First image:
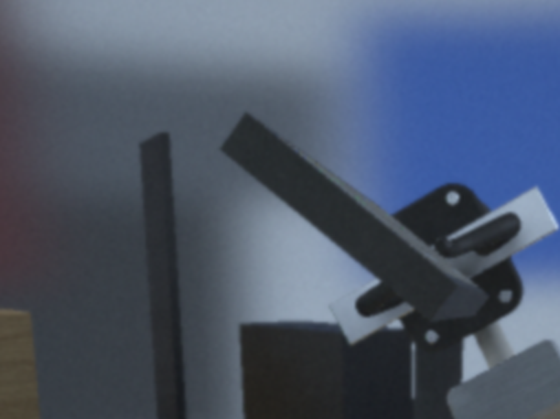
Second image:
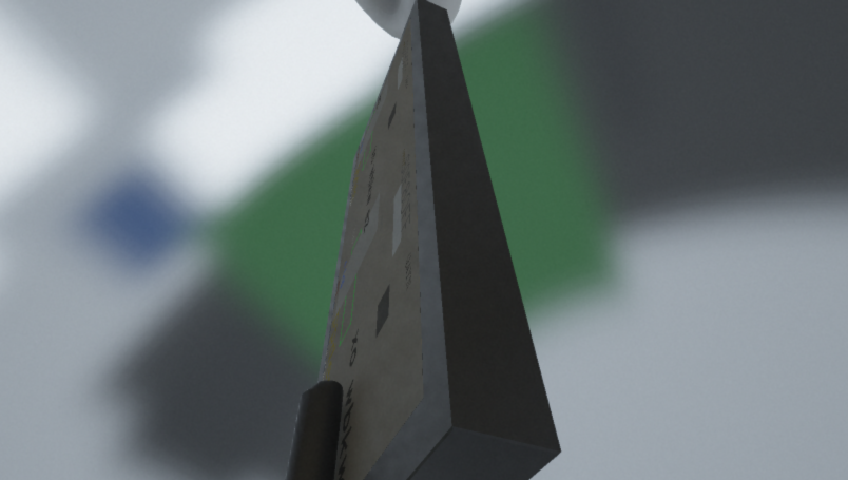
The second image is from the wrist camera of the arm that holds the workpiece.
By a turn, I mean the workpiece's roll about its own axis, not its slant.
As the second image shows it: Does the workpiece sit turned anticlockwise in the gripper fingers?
No
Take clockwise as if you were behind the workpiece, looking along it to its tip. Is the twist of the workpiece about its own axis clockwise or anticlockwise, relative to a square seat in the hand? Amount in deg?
Clockwise, 22°
